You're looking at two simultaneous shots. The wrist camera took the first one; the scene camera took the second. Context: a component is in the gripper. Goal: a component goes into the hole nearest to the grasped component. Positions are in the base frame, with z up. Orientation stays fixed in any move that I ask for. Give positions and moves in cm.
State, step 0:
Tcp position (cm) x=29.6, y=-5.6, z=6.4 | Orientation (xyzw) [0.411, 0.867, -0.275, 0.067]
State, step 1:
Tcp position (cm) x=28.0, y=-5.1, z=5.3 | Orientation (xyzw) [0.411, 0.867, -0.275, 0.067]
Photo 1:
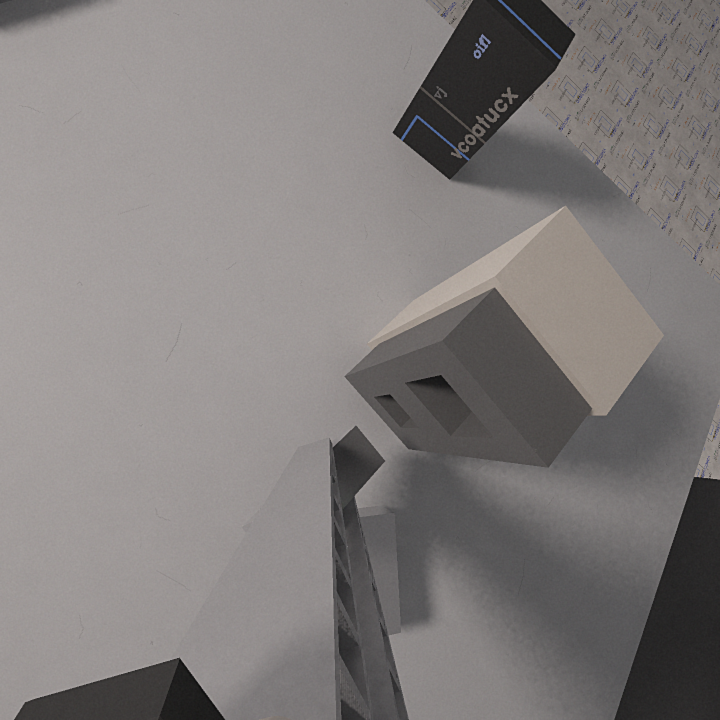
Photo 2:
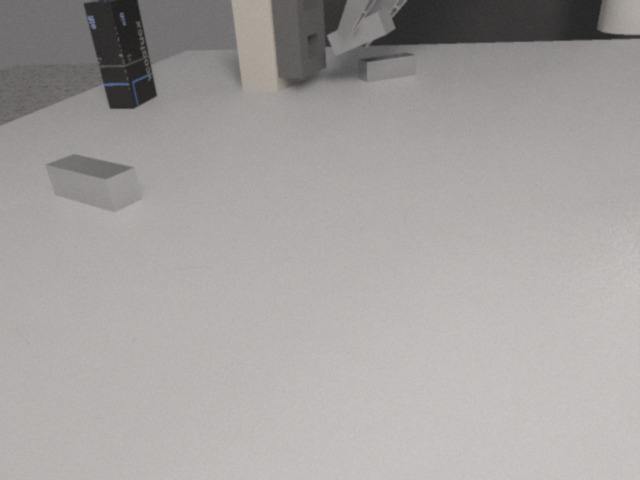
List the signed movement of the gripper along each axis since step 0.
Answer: x=-1.6, y=0.5, z=-1.1
